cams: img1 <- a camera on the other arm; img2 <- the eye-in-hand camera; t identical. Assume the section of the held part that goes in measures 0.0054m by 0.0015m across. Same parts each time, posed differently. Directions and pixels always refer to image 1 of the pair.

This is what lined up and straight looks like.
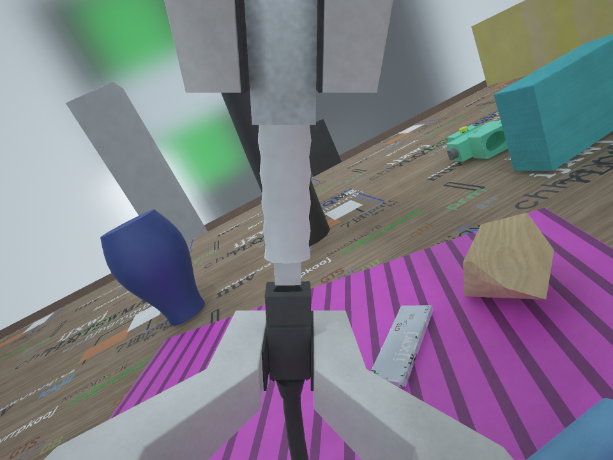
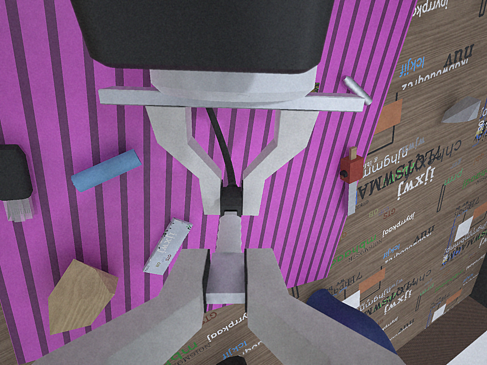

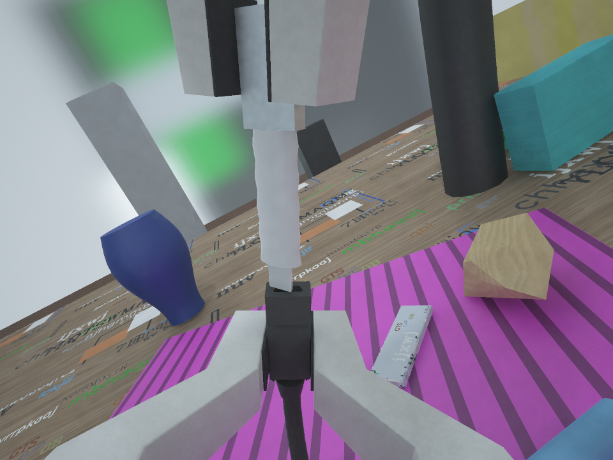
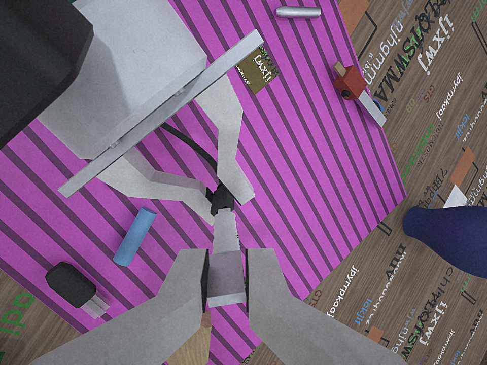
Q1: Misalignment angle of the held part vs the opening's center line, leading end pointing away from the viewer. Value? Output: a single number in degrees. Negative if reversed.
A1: -3
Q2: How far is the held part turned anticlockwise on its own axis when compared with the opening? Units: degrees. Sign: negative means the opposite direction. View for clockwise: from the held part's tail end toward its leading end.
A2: -30
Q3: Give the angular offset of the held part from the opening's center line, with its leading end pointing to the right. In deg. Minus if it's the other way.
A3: +1
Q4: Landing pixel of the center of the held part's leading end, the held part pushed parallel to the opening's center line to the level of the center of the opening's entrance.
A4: (281, 288)
